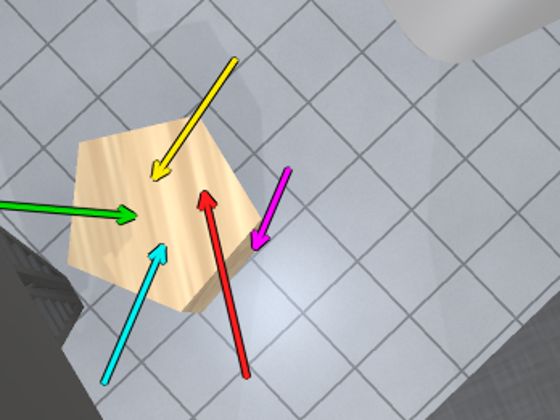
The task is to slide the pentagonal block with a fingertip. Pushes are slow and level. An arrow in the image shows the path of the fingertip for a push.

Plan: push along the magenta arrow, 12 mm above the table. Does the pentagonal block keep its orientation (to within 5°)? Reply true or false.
false
